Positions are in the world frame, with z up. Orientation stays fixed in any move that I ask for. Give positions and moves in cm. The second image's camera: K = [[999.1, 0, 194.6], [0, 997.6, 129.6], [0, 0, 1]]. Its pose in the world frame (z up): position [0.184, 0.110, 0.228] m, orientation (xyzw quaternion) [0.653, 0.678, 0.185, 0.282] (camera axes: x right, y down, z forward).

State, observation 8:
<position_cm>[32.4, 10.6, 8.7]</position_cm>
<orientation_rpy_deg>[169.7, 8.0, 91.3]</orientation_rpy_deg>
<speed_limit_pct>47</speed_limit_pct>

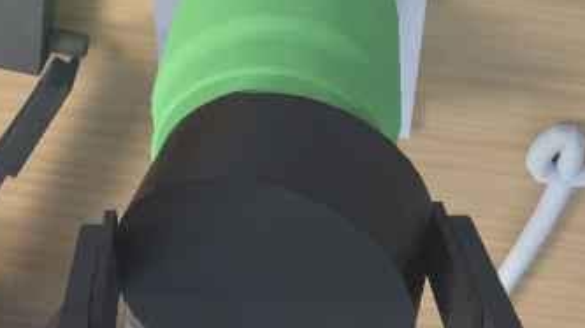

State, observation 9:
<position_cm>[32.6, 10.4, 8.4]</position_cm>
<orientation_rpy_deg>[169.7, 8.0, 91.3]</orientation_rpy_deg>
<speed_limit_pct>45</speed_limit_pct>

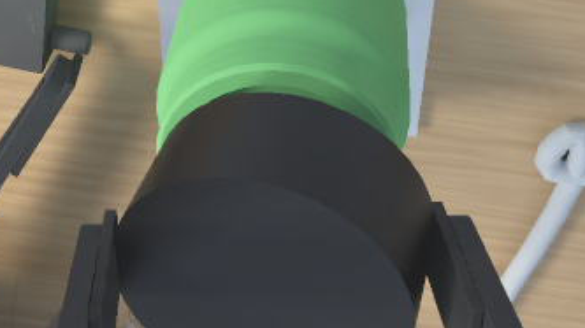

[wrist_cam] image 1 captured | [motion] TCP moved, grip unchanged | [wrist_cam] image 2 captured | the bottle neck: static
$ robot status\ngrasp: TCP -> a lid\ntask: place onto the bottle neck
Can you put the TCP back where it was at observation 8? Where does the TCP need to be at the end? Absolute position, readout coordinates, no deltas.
[32.4, 10.6, 8.7]
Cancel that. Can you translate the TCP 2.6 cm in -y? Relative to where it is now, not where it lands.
[0.0, -2.6, 0.0]
